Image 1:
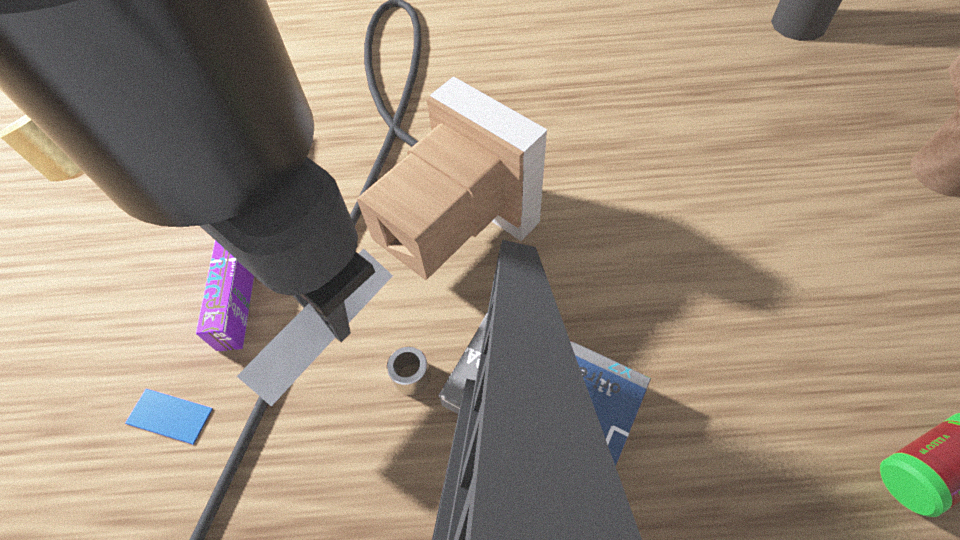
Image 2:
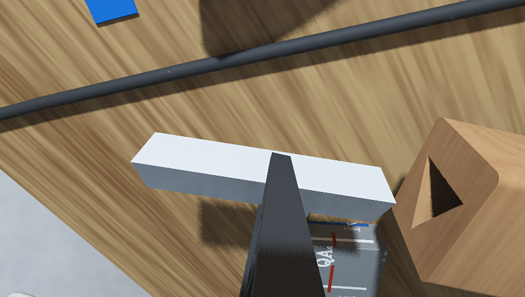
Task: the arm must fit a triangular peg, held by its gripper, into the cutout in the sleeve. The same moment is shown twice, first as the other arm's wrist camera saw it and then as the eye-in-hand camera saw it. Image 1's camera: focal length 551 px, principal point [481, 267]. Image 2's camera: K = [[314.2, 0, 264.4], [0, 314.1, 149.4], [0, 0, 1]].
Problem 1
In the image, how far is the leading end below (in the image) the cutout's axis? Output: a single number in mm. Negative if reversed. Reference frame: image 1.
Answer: +3.4

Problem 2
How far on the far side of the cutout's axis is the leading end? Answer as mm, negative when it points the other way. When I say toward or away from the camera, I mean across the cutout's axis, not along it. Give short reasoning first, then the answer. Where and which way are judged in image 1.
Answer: Image 1: leading end at [376, 264], cutout at [392, 240]
Image 2: leading end at [382, 197], cutout at [431, 195]
Let g be the gap along the axis, d the offset away from image 1's camera, and s the offset downward in image 1
s ≈ 3.4 mm
In image 1 it looks 14.8 mm out along the axis: 0.96 g + 0.29 d = 14.8
In image 2 it looks 4.5 mm across the axis (down is positive): -0.89 d + 0.45 s = 4.5
Solving: g = 16.4 mm, d = -3.3 mm
Answer: -3.3

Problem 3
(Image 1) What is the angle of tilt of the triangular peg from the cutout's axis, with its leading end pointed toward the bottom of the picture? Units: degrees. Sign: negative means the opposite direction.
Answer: -3

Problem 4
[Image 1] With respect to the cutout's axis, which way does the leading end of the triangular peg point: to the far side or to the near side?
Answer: far side
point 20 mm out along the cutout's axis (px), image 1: [365, 265]
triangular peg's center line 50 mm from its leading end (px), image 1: [307, 335]
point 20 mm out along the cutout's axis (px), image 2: [376, 183]
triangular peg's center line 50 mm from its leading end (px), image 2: [242, 175]
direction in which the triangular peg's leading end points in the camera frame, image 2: [0.99, 0.15, 0.00]
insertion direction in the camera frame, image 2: [0.98, 0.22, 0.03]
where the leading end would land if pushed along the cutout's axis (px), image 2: [426, 207]
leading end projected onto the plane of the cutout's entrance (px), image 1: [398, 244]
